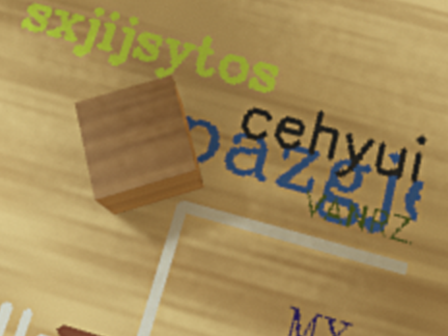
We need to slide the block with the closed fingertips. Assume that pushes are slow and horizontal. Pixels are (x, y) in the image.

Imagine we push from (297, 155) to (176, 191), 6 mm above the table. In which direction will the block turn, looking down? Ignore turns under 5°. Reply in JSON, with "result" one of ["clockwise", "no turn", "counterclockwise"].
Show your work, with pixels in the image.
In the image, it goes mostly left.
The center of mass is at (142, 146). Projected to the push's height, it's at (146, 153).
The push's line passes below the center of mass.
Pushing left, below the center of mass, turns it clockwise.
Answer: {"result": "clockwise"}
